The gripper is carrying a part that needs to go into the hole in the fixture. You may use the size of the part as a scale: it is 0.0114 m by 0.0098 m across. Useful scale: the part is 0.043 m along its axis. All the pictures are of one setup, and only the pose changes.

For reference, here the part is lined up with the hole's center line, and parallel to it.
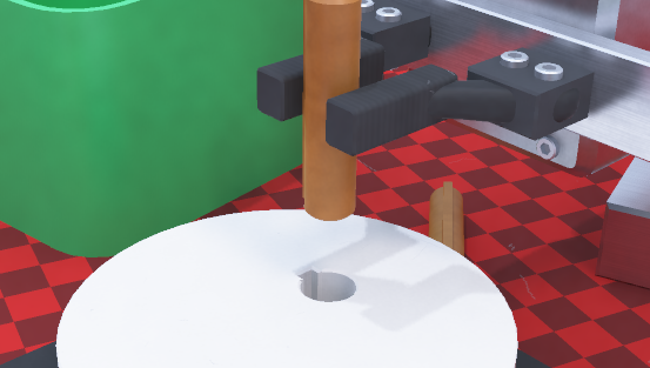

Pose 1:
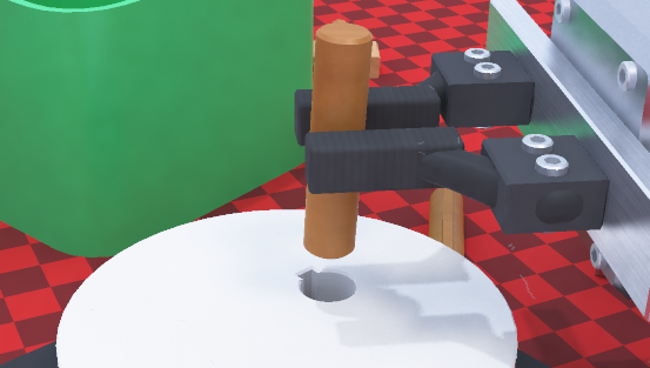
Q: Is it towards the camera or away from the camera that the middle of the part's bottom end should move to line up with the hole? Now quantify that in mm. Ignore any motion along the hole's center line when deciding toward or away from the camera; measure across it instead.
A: 5.3 mm away

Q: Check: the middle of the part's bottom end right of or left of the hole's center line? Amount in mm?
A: 0.0 mm

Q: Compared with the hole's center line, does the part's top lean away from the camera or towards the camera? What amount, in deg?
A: 0°
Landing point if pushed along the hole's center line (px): (327, 299)
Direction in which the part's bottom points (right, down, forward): [-0.07, 0.87, 0.48]
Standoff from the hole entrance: 11.8 mm

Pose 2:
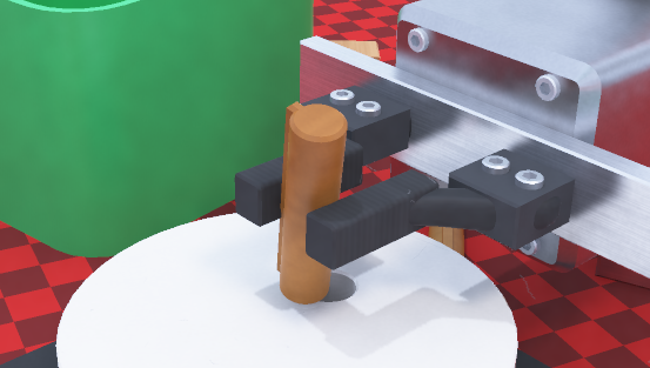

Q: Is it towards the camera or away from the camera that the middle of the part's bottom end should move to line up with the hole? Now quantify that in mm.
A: 3.0 mm away

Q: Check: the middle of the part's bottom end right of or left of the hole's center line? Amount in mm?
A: 4.8 mm left

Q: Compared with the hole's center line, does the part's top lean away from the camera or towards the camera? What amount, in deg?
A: 16° towards
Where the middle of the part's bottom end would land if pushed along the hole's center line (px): (304, 293)
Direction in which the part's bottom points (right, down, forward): [-0.08, 0.70, 0.71]
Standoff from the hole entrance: 1.4 mm

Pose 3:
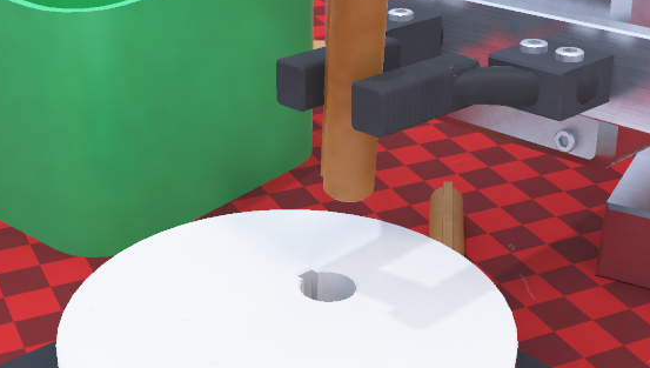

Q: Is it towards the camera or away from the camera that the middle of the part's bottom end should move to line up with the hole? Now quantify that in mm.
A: 3.0 mm towards

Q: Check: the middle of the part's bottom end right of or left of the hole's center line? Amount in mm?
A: 3.5 mm right

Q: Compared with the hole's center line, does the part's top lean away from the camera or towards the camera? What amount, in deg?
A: 6° towards
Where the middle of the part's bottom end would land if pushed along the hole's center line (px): (345, 277)
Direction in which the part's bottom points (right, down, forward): [-0.04, 0.82, 0.57]
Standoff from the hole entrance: 19.9 mm

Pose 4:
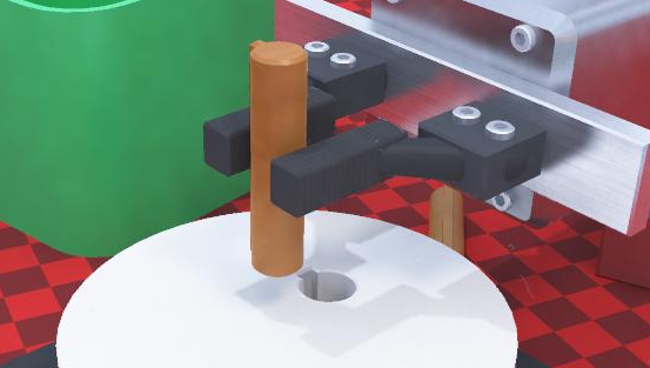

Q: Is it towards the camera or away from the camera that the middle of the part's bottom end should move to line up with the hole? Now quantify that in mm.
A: 7.6 mm away

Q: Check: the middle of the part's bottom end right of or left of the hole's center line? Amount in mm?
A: 9.9 mm left

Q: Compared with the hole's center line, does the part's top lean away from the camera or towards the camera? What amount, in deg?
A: 1° towards
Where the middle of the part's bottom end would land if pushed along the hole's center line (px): (277, 306)
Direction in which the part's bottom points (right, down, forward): [-0.03, 0.87, 0.50]
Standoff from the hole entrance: 9.4 mm

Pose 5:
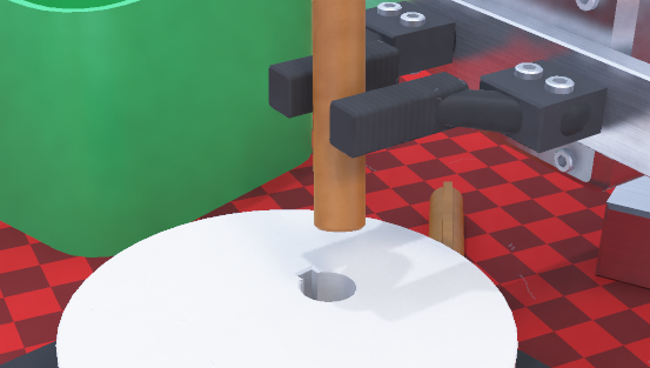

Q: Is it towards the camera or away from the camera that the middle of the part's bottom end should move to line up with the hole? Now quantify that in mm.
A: 3.8 mm away

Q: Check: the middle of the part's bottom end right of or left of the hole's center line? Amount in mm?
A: 2.0 mm right

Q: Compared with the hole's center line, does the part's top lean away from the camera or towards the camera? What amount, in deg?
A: 20° away
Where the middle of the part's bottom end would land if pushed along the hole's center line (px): (338, 295)
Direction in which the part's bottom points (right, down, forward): [0.01, 0.99, 0.15]
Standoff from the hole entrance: 15.3 mm

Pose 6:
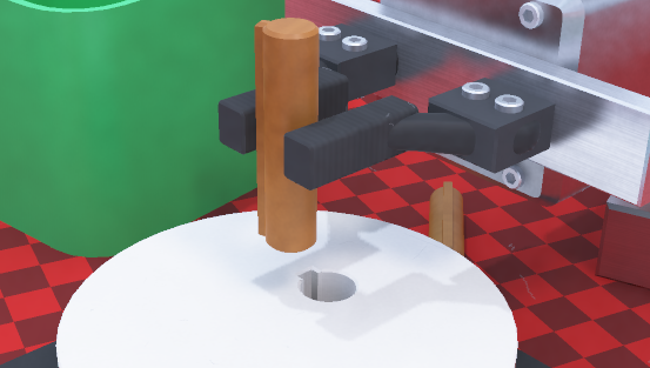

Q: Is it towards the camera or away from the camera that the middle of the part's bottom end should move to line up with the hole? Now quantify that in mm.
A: 3.3 mm away

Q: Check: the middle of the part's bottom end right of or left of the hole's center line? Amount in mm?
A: 7.3 mm left

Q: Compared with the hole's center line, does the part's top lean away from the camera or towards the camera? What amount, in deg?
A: 0°
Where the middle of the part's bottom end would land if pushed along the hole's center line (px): (291, 293)
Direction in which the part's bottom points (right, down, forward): [-0.02, 0.88, 0.48]
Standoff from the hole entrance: 11.9 mm

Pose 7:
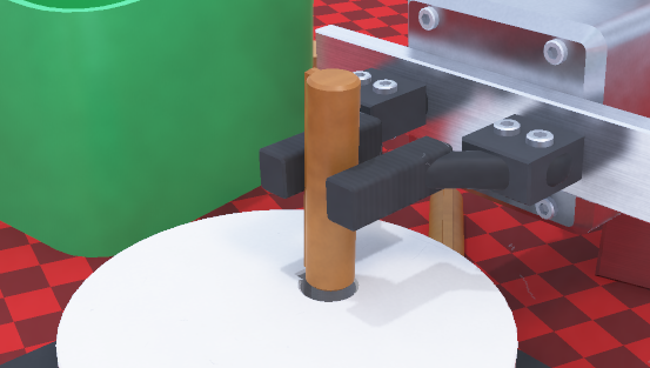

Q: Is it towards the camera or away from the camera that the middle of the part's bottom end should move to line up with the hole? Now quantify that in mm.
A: 0.3 mm towards

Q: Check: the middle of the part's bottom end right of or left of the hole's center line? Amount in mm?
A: 0.3 mm right

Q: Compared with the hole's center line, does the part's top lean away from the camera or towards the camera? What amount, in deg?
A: 0°
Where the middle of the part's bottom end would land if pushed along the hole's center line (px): (329, 284)
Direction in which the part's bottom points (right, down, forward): [-0.02, 0.88, 0.48]
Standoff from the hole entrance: 1.1 mm
